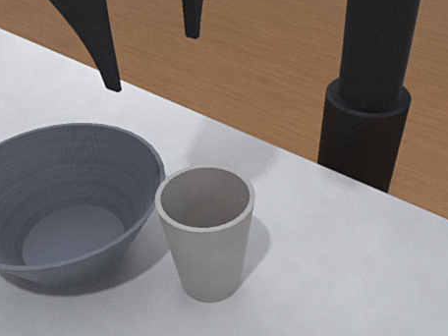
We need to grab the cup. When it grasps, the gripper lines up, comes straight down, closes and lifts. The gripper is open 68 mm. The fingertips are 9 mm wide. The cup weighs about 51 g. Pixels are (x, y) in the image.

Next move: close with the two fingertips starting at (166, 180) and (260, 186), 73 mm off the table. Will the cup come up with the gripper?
No
